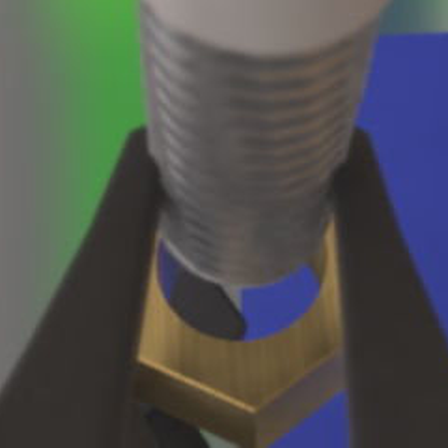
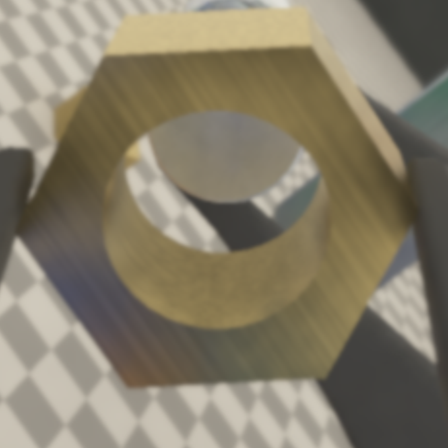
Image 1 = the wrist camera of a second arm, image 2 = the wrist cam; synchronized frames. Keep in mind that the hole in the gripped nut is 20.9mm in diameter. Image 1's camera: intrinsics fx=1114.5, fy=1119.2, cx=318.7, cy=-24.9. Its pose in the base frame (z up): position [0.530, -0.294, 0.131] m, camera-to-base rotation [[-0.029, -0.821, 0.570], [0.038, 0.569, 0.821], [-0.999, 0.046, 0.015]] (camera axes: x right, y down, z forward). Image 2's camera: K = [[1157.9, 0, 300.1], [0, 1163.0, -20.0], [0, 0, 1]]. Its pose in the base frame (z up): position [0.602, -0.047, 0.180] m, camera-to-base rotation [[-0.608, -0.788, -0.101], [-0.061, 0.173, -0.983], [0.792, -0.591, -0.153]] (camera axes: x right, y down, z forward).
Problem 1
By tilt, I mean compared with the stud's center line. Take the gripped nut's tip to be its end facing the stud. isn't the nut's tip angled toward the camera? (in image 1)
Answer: no

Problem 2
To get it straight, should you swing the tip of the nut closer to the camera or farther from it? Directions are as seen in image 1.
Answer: closer

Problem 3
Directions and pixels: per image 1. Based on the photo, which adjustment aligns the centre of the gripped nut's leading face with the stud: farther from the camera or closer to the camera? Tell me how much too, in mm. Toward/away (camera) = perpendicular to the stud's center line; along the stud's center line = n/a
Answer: farther, 0.2 mm

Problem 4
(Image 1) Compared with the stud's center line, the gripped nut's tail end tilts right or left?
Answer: right

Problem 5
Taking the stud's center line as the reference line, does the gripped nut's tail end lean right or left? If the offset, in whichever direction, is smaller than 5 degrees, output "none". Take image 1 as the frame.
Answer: none

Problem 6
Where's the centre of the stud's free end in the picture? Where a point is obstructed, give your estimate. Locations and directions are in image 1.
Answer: [244, 204]

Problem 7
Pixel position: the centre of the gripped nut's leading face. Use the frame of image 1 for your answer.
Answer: [241, 256]

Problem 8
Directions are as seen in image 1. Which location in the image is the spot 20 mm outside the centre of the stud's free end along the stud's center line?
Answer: [238, 269]

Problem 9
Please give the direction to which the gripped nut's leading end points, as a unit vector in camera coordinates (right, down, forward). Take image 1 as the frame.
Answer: [0.02, -0.62, -0.78]

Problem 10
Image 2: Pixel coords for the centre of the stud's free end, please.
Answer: [227, 124]

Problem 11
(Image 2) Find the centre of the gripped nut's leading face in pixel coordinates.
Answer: [224, 159]

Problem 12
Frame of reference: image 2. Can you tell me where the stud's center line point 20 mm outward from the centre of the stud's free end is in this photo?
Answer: [223, 168]

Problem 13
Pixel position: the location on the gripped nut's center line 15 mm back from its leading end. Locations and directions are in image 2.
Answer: [218, 213]

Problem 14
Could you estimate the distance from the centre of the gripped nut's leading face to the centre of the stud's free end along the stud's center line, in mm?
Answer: 15.0 mm

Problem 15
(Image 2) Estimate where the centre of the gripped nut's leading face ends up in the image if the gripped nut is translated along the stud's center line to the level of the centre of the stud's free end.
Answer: [227, 127]

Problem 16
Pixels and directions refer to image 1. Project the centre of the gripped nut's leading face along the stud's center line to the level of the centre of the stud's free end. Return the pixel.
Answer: [245, 206]
